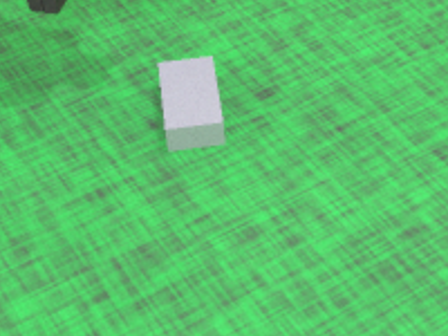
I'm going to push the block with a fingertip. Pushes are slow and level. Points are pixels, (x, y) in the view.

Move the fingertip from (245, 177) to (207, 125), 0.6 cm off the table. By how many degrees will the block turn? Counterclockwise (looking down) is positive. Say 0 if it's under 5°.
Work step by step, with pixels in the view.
In the view, it goes mostly up.
The center of mass is at (190, 102).
The push's line passes through the center of mass.
Pushing up, through the center of mass, slides it with almost no turn.
Answer: 0
